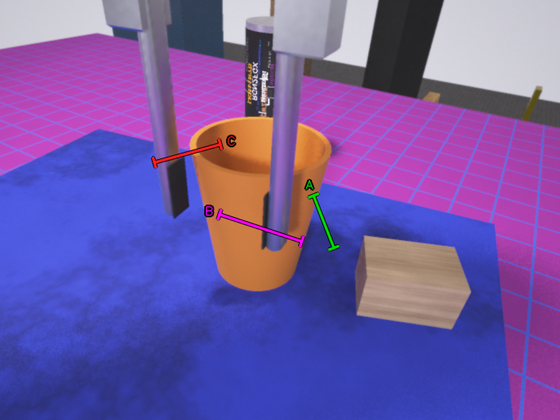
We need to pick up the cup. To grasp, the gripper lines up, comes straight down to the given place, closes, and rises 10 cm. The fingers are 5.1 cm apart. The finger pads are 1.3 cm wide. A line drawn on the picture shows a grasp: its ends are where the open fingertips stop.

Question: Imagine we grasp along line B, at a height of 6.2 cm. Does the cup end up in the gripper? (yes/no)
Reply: no
